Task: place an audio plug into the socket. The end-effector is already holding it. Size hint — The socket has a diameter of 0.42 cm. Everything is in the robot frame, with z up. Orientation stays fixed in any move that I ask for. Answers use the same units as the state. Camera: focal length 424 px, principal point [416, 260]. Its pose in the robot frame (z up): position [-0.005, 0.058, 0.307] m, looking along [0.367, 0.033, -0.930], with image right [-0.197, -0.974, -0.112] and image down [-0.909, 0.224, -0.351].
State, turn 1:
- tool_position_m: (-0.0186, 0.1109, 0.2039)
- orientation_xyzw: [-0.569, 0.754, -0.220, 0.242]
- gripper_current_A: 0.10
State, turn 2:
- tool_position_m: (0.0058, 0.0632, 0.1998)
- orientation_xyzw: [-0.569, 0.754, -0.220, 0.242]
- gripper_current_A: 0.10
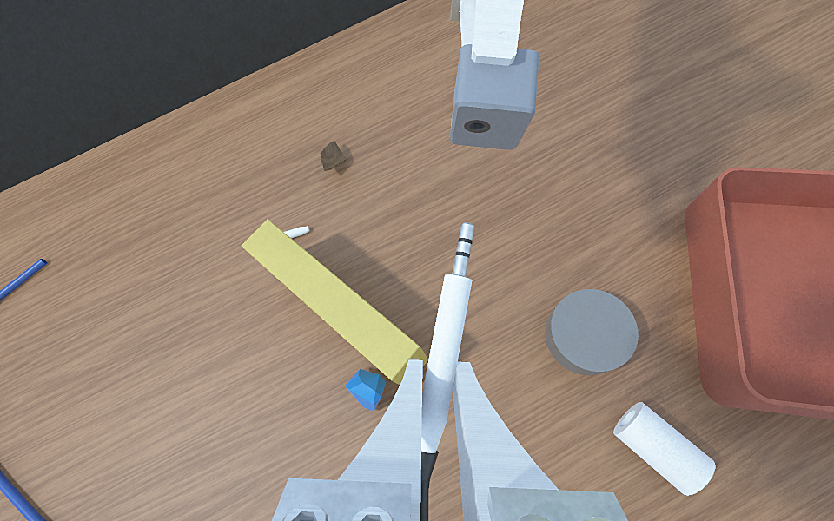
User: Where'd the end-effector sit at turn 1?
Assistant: (-0.0186, 0.1109, 0.2039)

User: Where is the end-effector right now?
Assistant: (0.0058, 0.0632, 0.1998)
